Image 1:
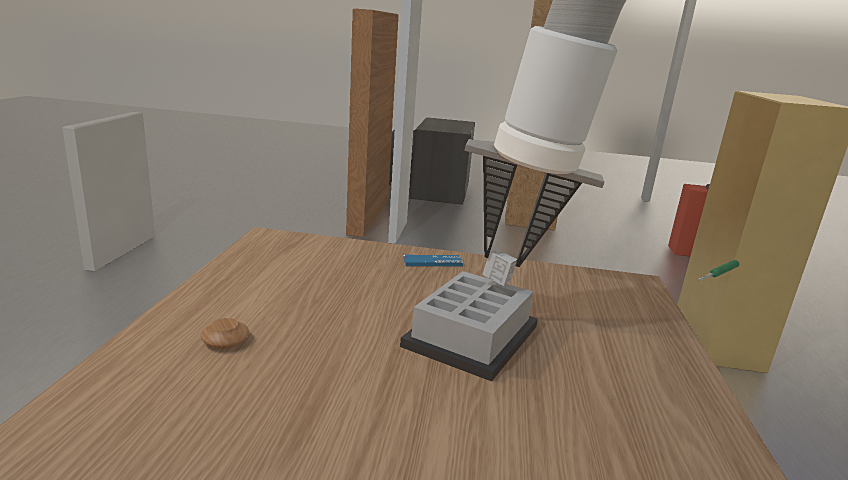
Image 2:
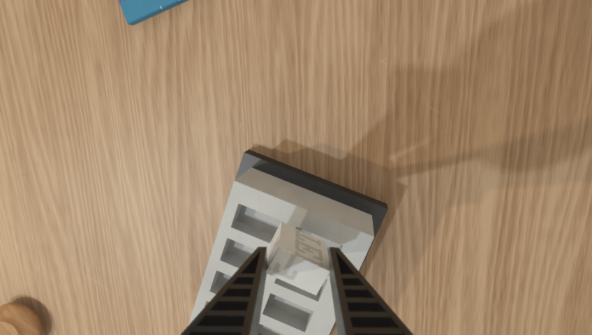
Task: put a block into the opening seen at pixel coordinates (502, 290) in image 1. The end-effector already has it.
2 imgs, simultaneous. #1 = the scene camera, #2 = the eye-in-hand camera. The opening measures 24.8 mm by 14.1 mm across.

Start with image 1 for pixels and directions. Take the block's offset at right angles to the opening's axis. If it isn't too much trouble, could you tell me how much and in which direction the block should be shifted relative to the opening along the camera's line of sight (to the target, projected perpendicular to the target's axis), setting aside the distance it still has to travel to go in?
6 mm toward the camera
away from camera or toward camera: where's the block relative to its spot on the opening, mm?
away from camera, 6 mm
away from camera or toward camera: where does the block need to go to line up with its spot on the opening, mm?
toward camera, 6 mm
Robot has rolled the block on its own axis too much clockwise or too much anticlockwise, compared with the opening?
clockwise
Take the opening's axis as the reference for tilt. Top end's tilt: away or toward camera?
toward
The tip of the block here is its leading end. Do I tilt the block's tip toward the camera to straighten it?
Yes.
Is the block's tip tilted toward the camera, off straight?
No.
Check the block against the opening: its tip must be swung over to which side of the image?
Right
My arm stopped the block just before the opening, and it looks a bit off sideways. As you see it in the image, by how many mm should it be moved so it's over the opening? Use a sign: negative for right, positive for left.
-7 mm
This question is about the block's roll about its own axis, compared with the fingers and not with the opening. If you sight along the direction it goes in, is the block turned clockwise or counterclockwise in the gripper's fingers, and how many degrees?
Clockwise, 26 degrees
